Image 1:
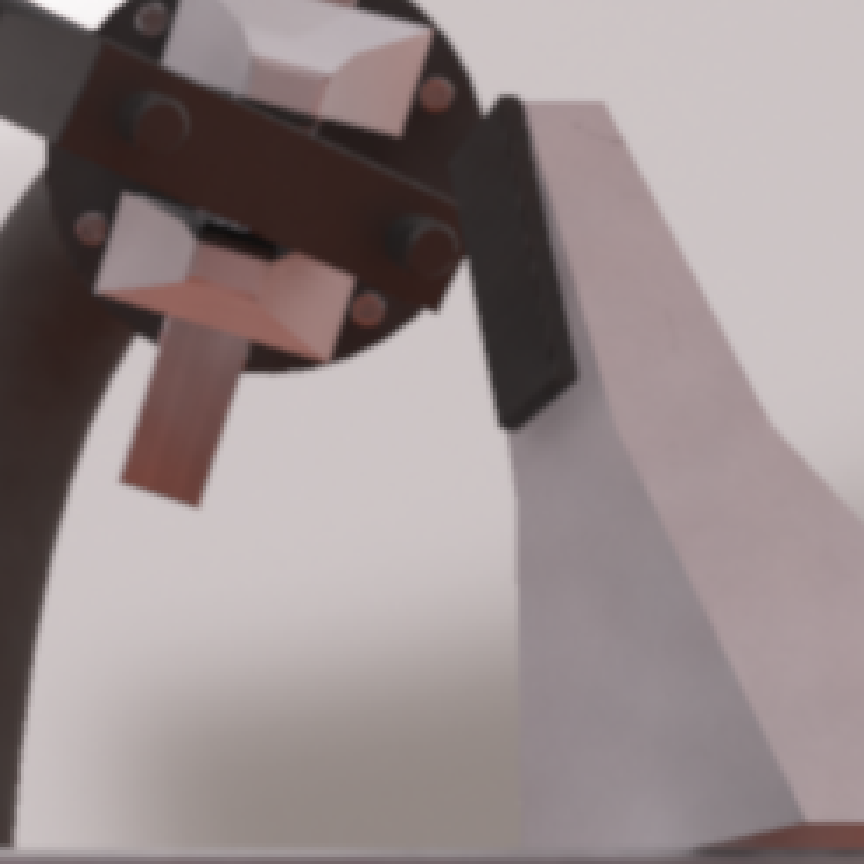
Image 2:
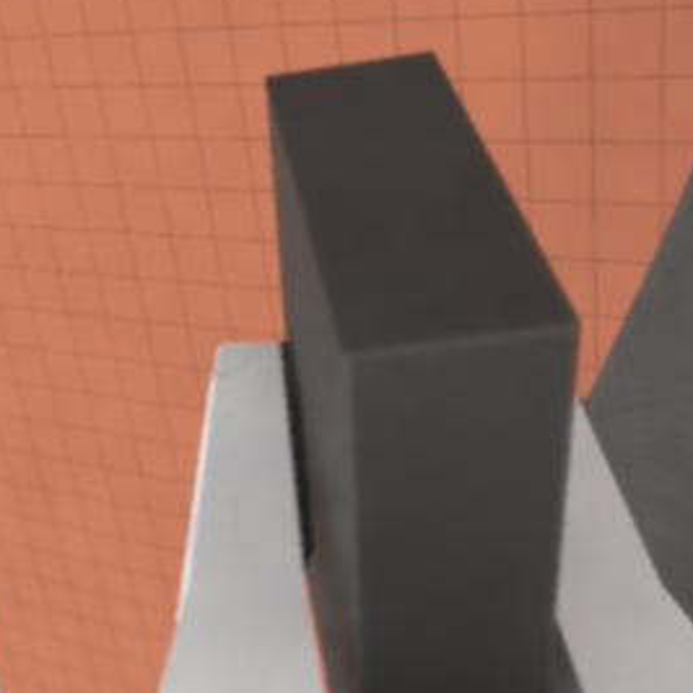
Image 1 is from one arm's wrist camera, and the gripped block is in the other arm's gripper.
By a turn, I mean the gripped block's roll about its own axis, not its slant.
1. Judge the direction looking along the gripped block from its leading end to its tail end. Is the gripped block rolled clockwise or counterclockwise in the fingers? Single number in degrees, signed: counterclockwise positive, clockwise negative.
-9
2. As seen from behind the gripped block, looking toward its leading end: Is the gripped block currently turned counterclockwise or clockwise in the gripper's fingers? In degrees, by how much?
9 deg counterclockwise
